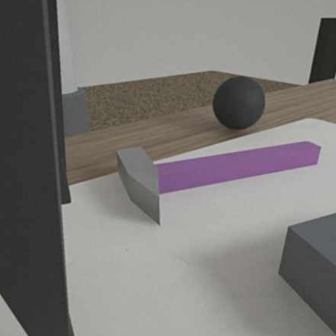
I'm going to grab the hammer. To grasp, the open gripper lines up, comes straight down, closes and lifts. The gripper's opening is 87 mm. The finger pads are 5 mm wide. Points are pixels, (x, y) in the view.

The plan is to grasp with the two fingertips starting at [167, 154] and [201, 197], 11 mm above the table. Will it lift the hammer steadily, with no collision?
Yes
